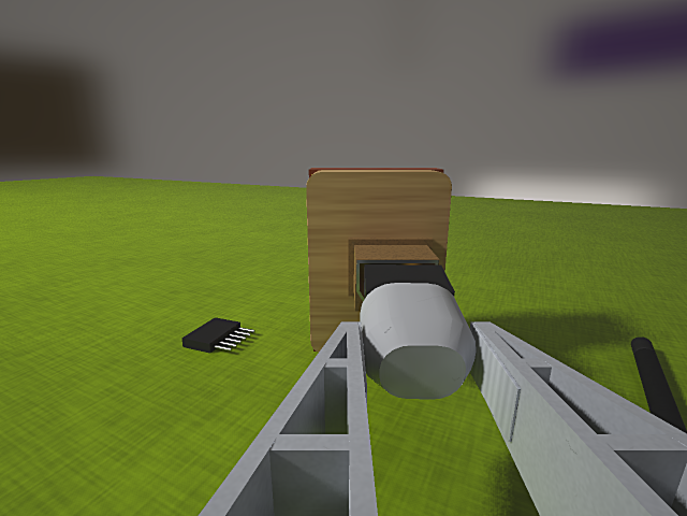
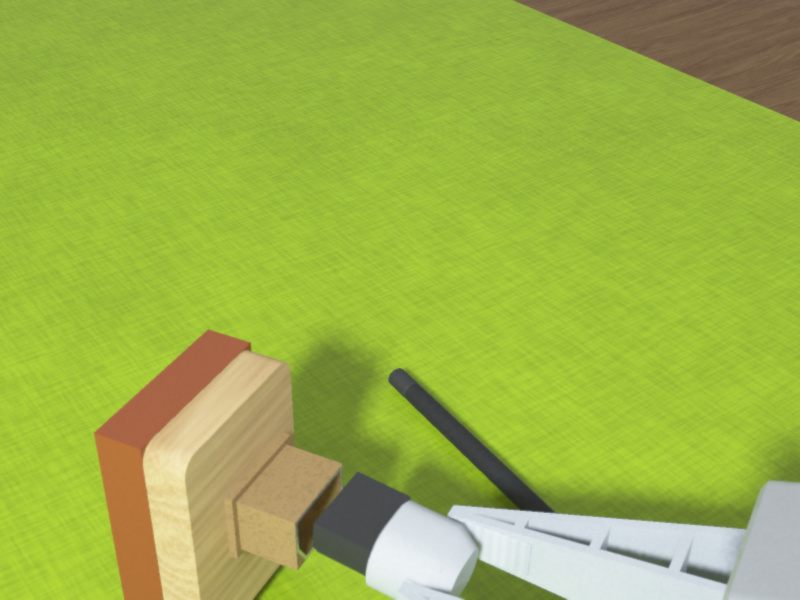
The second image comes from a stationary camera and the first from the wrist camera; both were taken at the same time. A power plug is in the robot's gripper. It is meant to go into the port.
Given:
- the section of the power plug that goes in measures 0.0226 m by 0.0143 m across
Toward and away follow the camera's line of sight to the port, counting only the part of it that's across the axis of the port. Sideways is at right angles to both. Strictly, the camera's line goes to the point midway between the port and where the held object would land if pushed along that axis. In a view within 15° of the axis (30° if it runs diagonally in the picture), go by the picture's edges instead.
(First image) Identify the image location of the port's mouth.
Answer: (396, 285)

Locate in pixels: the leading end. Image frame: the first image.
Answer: (401, 286)

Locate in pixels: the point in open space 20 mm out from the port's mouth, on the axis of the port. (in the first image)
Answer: (406, 313)

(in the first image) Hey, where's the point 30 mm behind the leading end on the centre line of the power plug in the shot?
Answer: (415, 346)

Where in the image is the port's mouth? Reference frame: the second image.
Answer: (320, 516)

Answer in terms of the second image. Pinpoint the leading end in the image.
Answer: (333, 514)

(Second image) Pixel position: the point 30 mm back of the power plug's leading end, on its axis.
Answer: (432, 563)

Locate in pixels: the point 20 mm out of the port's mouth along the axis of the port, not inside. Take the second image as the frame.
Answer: (386, 540)

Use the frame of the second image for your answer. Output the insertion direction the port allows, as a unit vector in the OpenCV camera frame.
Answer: [-0.90, -0.25, 0.37]

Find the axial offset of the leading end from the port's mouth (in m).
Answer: 0.0037 m

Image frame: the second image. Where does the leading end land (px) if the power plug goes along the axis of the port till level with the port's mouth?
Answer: (321, 510)

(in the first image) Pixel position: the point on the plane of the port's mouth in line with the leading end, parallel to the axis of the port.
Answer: (399, 281)

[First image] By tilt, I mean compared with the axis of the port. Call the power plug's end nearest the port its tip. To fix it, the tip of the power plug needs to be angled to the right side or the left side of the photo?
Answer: It needs to be angled to the left side.

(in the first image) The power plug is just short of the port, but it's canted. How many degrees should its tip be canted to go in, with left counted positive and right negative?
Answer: +4°

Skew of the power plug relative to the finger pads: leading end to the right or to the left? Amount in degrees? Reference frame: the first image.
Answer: right, 2°

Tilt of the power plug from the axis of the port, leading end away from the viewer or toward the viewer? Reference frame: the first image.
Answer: toward

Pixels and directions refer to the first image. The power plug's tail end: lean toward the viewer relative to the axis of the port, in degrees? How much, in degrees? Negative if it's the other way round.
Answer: -6

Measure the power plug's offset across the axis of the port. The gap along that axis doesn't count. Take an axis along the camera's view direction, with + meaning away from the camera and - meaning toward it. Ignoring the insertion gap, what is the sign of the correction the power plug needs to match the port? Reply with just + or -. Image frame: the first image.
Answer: +

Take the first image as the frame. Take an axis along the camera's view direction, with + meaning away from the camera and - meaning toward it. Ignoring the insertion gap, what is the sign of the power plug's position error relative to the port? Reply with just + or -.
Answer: -
